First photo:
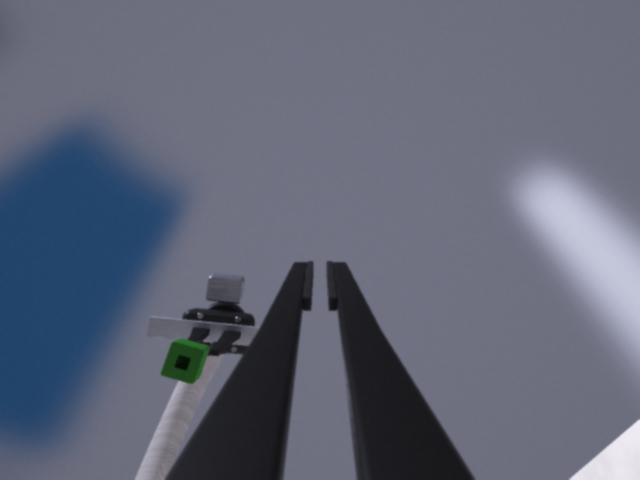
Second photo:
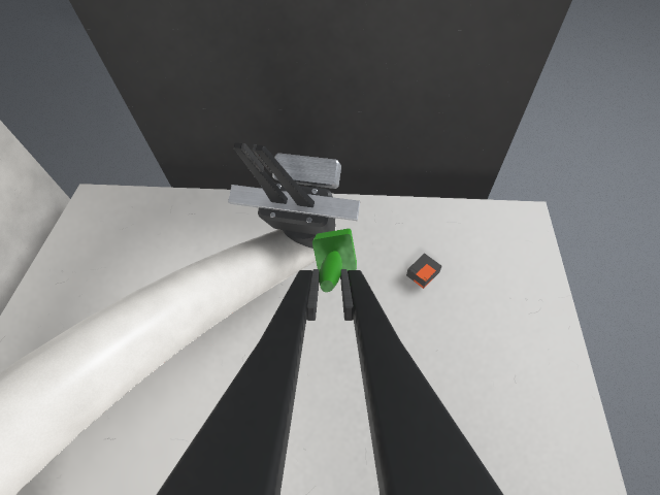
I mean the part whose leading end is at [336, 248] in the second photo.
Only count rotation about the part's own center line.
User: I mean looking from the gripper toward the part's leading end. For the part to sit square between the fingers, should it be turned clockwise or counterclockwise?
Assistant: clockwise
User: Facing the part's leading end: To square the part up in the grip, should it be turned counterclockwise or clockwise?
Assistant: counterclockwise
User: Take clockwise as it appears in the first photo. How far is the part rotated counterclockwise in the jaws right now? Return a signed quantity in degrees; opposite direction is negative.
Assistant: -10
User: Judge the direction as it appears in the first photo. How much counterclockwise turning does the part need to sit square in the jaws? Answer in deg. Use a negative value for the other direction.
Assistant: 10
